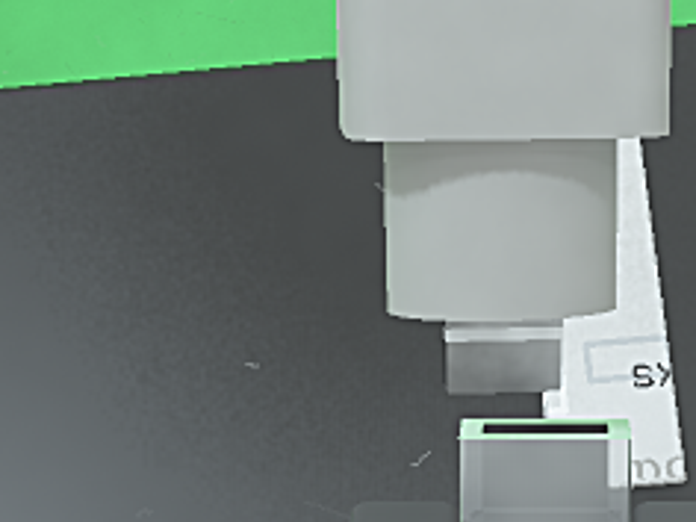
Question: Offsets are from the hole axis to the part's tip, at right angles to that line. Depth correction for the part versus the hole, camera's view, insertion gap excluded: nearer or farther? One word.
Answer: farther

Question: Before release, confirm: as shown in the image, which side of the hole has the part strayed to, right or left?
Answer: Left

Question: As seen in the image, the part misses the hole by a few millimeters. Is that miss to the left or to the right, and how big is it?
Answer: To the left, 2.9 mm

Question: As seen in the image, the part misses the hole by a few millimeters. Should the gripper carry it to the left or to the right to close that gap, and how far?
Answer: To the right, 2.9 mm
